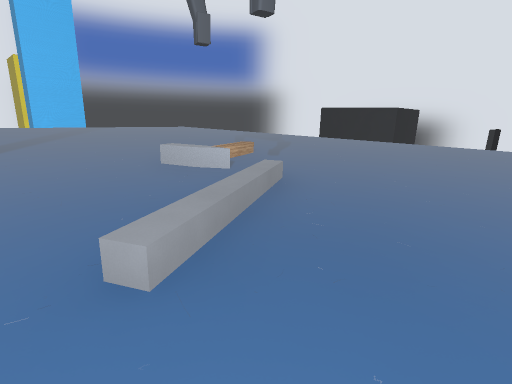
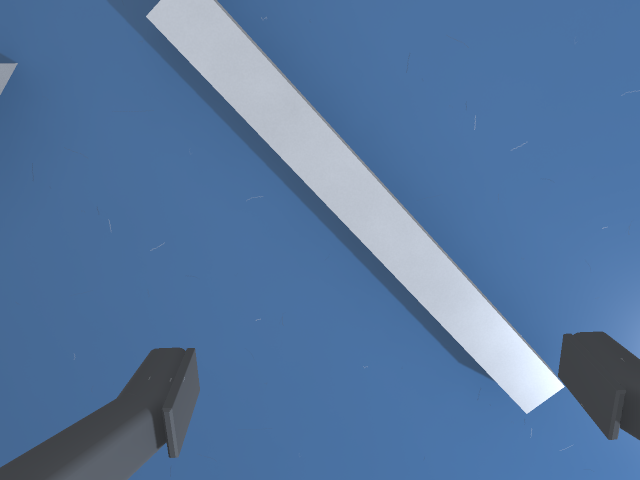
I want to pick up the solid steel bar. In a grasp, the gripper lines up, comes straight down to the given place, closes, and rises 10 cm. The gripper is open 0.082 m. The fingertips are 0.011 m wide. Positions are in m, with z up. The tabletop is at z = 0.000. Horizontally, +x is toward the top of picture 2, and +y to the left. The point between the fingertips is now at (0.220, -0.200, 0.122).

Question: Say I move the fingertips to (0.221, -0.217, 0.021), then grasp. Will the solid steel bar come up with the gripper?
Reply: No

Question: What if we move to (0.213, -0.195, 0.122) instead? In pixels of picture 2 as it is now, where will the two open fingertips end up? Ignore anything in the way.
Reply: (176, 395) and (532, 381)

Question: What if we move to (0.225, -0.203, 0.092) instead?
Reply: (227, 291) and (522, 280)

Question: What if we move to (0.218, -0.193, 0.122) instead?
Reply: (167, 375) and (527, 361)

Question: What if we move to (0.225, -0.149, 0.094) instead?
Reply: (28, 299) and (331, 288)

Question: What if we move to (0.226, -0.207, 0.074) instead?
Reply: (248, 265) and (512, 255)

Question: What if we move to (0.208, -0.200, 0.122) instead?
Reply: (200, 412) and (550, 398)
